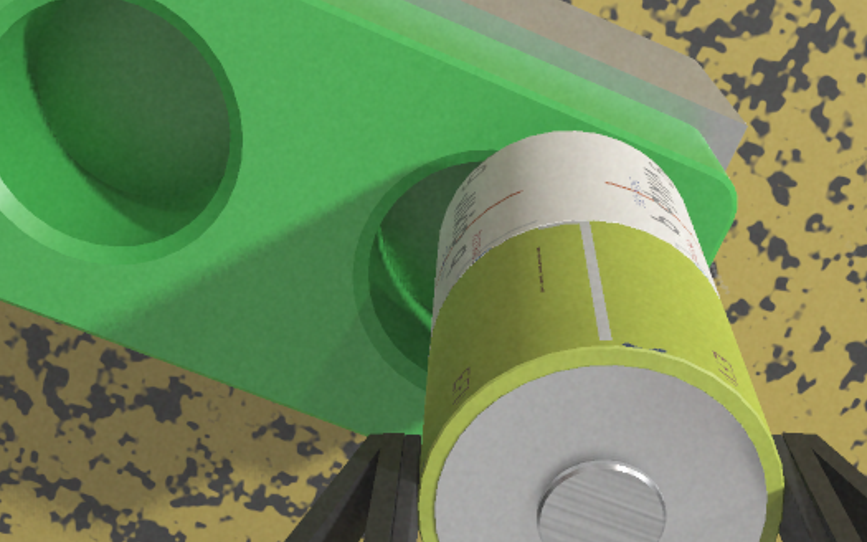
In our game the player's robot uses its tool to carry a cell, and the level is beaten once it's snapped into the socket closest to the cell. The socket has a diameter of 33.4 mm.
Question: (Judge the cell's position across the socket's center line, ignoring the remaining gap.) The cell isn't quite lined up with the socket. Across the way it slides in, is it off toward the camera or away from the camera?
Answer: toward
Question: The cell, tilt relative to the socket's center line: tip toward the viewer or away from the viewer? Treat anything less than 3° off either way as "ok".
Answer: toward
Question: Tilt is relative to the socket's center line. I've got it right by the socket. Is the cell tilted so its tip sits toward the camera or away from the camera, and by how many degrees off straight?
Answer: Tip toward the camera, 4°
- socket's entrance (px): [486, 283]
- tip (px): [565, 255]
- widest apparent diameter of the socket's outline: 239 px
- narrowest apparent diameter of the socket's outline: 226 px
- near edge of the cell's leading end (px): [557, 130]
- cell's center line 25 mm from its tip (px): [576, 338]
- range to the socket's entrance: 18.5 cm
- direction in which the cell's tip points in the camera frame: [0.00, -0.50, 0.86]
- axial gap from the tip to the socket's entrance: 10.7 mm
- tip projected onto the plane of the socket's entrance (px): [561, 230]
